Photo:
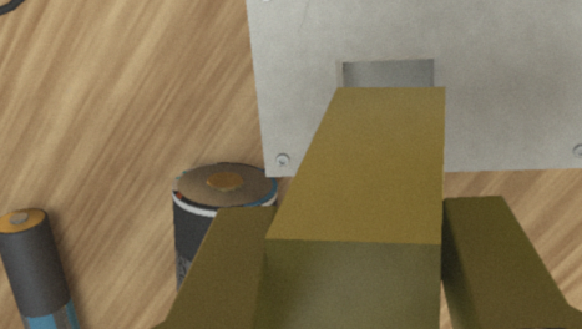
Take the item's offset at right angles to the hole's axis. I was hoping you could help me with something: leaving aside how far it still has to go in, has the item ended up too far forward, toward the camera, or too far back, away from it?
forward

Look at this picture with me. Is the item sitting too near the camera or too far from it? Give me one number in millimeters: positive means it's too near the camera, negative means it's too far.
+4.5 mm

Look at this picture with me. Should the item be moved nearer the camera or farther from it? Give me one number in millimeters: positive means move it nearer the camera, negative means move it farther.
-4.5 mm

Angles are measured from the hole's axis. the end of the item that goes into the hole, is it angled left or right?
right

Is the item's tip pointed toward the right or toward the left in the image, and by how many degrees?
Toward the right, 6°

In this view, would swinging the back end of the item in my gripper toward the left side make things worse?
Yes
